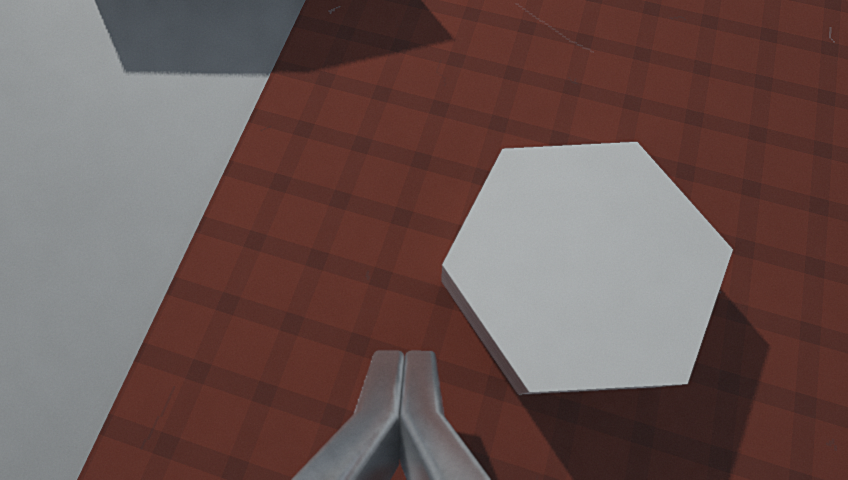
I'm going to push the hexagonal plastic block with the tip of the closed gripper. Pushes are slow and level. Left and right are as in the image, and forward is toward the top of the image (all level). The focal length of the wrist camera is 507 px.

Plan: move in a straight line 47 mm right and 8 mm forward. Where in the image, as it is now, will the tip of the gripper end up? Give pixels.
[568, 350]

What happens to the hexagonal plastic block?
It slides, and turns counterclockwise by about 25° (seen from above).

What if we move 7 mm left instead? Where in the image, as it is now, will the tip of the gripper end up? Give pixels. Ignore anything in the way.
[382, 377]
